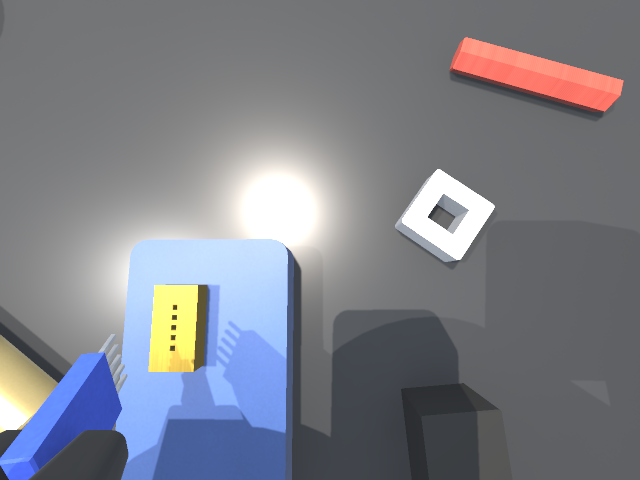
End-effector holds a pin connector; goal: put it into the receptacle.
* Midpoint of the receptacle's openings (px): (173,327)
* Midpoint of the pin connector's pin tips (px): (119,355)
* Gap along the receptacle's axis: 16.5 mm
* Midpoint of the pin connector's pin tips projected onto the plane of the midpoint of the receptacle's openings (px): (164,339)
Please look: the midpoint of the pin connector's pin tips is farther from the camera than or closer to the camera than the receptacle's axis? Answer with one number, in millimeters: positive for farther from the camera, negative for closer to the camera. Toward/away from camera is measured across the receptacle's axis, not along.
3.1
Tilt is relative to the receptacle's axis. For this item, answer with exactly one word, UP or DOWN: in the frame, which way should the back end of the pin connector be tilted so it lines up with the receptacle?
UP
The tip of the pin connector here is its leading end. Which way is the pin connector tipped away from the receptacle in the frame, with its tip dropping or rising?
rising
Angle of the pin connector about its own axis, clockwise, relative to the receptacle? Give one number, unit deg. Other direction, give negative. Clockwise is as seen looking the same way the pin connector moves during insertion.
0
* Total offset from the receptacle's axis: 3.7 mm
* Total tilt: 32°
